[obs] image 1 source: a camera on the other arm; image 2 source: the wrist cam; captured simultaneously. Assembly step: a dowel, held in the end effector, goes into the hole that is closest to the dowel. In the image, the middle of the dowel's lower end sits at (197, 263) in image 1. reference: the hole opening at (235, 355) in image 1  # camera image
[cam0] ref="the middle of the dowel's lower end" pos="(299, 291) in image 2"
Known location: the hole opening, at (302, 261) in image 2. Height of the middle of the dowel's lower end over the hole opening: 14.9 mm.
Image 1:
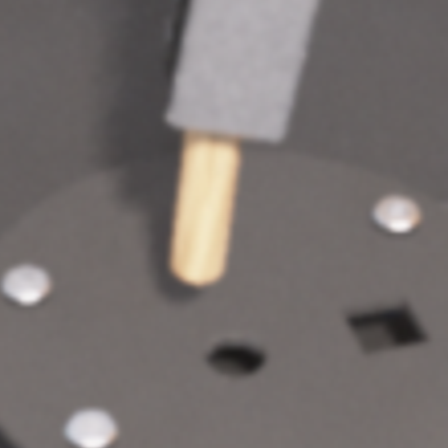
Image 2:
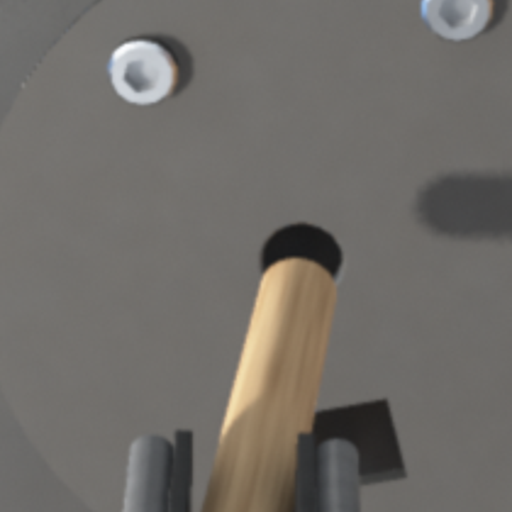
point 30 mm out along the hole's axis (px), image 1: (245, 164)
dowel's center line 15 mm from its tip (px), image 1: (209, 171)
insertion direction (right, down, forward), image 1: [-0.03, 0.61, 0.79]
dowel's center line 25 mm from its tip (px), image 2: (254, 487)
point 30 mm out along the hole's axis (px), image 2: (286, 452)
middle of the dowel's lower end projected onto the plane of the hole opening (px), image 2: (306, 210)
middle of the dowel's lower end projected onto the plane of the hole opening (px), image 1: (193, 355)
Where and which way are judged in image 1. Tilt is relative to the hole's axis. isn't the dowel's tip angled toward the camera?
no
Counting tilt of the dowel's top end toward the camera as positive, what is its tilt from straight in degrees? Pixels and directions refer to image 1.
4°
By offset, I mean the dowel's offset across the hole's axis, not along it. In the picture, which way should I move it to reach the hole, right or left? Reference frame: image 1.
right
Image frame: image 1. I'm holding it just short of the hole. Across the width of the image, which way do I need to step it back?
To the right.
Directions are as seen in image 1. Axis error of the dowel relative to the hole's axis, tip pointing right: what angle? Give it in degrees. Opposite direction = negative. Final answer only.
-4
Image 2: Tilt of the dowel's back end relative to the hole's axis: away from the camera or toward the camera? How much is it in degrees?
away, 4°
